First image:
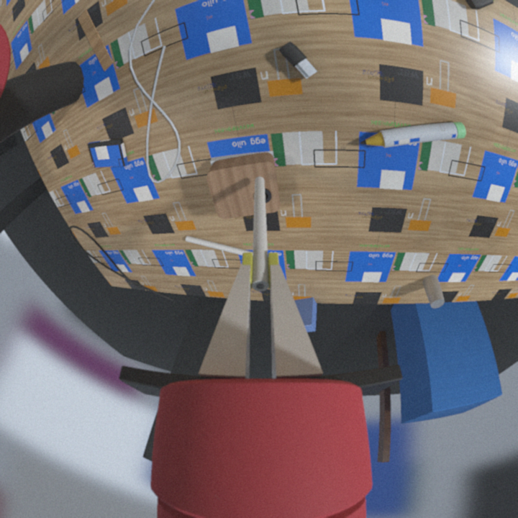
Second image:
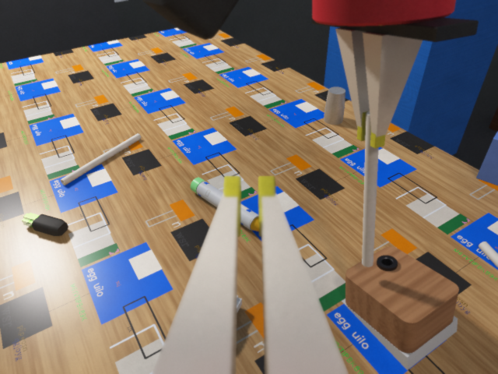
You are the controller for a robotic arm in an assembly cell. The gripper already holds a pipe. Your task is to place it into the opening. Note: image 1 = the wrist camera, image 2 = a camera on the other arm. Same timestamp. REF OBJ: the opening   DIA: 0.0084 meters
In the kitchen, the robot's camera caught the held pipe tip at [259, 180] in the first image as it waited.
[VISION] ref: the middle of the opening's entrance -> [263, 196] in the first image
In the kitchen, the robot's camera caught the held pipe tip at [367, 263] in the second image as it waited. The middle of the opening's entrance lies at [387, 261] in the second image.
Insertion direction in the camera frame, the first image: [-0.01, -0.69, 0.72]
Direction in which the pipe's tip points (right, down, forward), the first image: [-0.01, -0.69, 0.72]
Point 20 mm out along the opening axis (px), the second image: [388, 241]
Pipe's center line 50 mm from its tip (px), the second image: [369, 207]
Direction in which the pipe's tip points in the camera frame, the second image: [0.12, 0.86, 0.50]
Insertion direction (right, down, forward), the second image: [0.12, 0.86, 0.50]
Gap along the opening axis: 10.8 mm
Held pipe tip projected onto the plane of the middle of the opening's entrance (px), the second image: [367, 274]
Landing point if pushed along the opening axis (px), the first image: [259, 176]

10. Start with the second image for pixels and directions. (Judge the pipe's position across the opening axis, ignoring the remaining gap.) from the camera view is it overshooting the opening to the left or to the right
to the left

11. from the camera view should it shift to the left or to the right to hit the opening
to the right

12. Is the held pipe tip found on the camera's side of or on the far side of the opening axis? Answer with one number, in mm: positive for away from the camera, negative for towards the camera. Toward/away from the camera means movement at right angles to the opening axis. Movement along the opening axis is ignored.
-16.9

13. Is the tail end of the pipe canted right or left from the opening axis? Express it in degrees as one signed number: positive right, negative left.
0.0
